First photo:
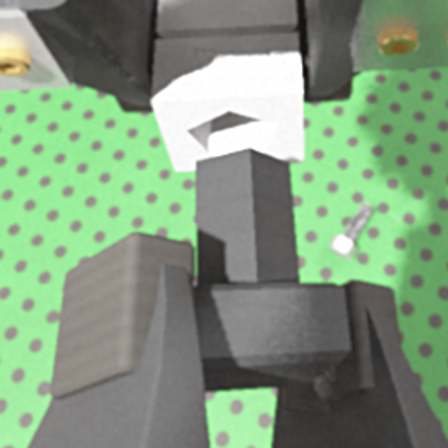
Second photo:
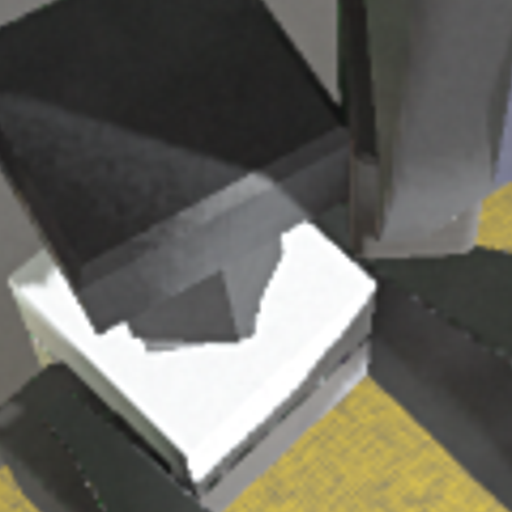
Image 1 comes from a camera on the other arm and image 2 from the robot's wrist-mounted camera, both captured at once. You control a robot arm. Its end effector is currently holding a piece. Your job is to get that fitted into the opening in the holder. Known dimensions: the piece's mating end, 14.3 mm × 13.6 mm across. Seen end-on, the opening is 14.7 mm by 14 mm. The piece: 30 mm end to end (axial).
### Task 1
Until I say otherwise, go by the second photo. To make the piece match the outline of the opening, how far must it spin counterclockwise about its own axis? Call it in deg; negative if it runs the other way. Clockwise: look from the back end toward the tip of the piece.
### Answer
14

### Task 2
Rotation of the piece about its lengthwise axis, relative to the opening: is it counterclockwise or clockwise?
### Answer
Clockwise

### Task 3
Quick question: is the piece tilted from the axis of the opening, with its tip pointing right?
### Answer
Yes

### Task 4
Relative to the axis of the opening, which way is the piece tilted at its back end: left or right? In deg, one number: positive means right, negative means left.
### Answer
-3

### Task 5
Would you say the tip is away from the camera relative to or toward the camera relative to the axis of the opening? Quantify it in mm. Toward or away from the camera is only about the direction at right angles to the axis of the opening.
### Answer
Toward, 2.6 mm

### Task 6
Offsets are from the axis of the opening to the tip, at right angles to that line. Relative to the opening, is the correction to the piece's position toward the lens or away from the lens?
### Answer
Away from the lens

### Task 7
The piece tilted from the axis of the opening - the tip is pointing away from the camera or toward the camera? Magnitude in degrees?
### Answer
Toward, 1 deg
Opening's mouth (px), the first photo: [233, 135]
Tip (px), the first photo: [240, 167]
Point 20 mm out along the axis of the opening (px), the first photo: [234, 256]
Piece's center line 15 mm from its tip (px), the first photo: [245, 266]
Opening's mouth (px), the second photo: [192, 280]
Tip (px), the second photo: [195, 273]
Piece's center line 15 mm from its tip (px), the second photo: [172, 189]
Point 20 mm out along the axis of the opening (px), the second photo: [176, 174]
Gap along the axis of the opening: 7.1 mm
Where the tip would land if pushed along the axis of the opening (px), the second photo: [200, 306]
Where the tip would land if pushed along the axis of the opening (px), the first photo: [240, 127]
